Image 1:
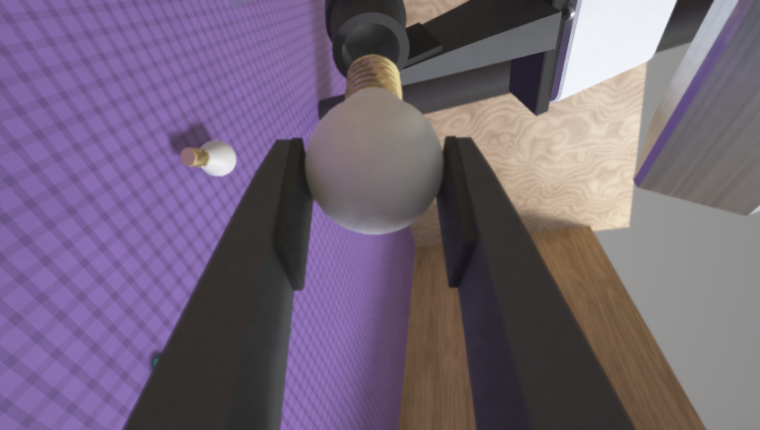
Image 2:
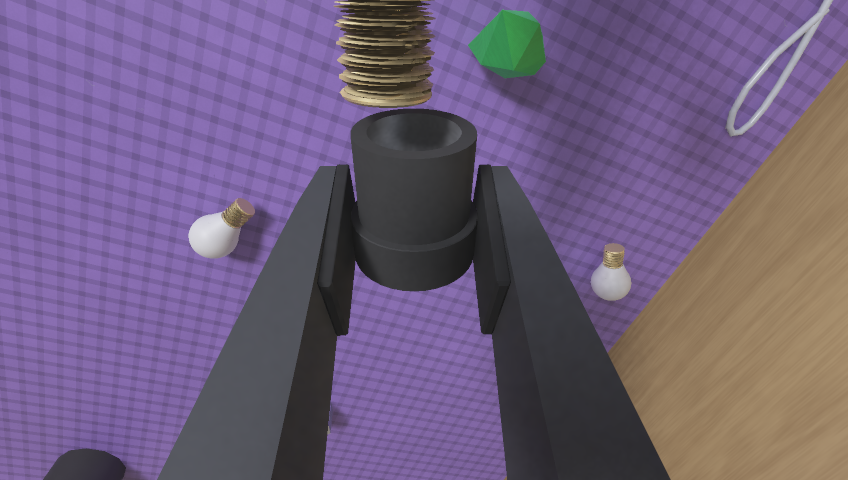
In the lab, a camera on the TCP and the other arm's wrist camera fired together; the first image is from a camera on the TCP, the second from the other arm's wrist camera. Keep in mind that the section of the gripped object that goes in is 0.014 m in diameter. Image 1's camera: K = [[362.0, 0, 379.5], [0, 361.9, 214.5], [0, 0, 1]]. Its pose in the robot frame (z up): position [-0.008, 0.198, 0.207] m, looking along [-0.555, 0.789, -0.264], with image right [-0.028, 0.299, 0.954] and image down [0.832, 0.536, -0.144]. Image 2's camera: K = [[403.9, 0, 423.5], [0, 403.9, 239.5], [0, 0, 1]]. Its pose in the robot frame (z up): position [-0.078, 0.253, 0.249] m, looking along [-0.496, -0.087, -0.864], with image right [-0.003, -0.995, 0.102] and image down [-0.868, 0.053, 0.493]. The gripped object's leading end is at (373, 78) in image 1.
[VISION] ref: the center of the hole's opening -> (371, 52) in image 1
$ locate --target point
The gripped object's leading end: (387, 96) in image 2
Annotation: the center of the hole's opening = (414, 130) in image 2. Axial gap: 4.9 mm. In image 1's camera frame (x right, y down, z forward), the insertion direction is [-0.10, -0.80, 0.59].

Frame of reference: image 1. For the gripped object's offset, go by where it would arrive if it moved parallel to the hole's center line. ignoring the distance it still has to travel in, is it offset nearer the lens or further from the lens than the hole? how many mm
further from the lens, 4.1 mm
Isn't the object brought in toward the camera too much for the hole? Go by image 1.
No
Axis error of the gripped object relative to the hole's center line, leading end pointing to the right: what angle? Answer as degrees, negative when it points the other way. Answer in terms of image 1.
5
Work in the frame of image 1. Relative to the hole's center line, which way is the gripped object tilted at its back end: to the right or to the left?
Left
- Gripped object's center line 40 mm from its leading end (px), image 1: (375, 201)
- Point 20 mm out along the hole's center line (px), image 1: (379, 101)
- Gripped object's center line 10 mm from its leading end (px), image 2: (385, 21)
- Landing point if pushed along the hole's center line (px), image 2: (388, 128)
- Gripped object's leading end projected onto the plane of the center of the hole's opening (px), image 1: (371, 67)
